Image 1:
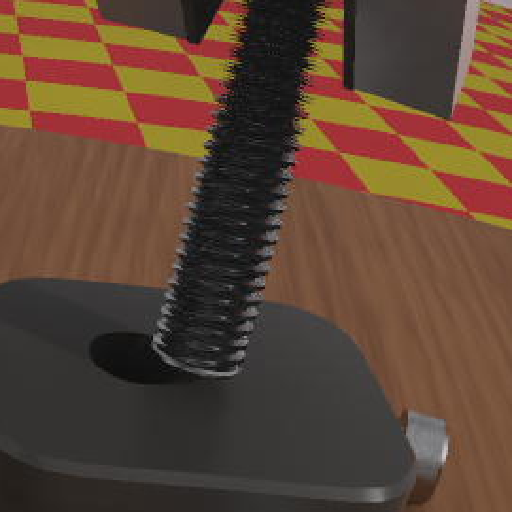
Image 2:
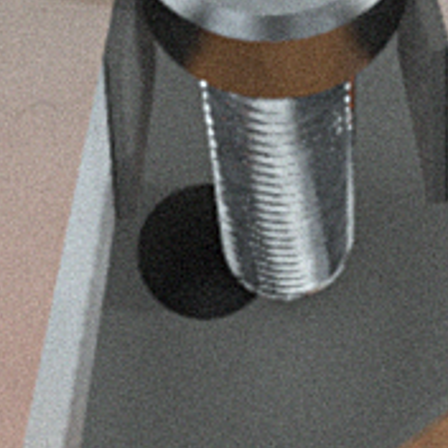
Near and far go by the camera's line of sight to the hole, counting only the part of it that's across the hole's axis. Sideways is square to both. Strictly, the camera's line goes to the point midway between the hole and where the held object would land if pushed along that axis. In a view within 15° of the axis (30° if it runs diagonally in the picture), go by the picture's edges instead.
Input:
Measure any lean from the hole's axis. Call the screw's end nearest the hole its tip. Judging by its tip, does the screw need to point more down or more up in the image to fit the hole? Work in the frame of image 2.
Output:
up

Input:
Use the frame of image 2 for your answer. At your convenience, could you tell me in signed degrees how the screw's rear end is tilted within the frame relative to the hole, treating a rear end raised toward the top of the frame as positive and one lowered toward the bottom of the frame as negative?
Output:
+12°

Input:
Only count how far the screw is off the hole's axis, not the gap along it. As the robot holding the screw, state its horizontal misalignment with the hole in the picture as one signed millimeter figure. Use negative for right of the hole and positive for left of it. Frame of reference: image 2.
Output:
-7.5 mm

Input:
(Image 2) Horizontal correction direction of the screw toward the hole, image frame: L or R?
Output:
L

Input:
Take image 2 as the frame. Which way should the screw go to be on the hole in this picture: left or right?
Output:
left
